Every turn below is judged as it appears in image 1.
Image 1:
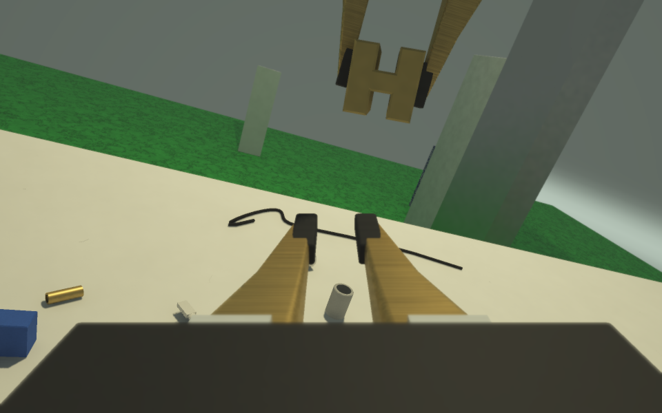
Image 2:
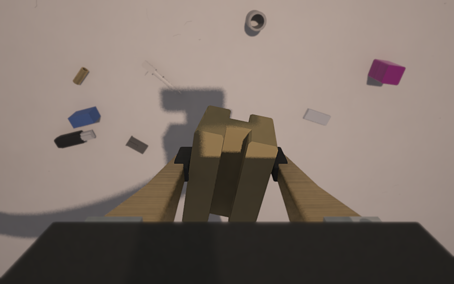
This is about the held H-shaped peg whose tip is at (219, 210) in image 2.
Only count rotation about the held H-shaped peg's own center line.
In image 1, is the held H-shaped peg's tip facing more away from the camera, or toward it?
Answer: toward

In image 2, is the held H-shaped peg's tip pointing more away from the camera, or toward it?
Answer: away

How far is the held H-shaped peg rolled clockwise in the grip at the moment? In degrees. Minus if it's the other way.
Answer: -6
